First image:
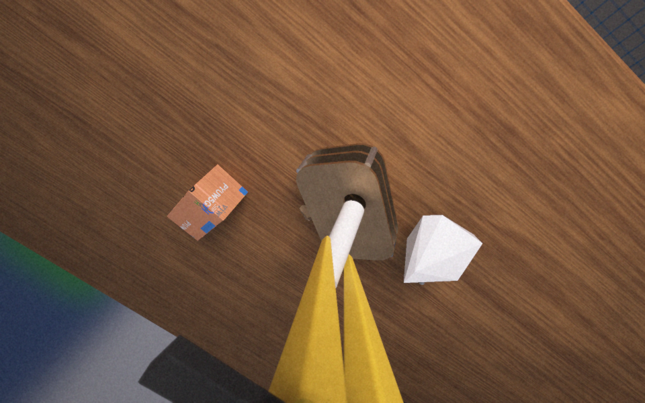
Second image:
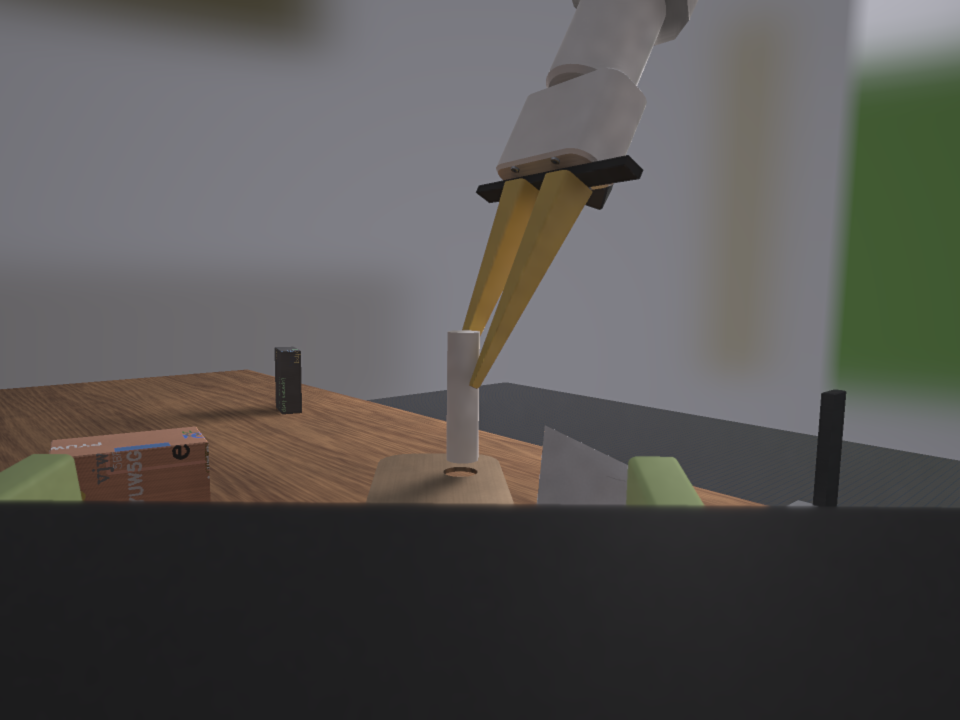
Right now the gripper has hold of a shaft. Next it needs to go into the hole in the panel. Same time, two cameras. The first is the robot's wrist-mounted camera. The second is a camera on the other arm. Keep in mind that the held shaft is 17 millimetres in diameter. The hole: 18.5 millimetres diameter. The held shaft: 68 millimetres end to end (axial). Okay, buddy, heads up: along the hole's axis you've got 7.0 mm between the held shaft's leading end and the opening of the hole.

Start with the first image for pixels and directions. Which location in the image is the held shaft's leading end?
(353, 209)
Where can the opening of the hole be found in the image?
(354, 203)
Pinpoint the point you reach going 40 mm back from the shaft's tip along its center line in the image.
(337, 247)
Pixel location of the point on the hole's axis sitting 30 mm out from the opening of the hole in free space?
(343, 229)
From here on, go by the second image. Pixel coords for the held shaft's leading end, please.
(462, 459)
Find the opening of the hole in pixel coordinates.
(460, 471)
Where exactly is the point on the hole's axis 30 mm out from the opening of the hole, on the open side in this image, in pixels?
(461, 416)
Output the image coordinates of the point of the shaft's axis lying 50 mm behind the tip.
(463, 366)
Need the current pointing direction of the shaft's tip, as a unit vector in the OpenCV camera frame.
[-0.01, 0.99, 0.12]
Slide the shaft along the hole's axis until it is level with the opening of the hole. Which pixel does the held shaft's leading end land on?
(462, 471)
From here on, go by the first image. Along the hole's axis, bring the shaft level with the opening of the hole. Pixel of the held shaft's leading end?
(355, 203)
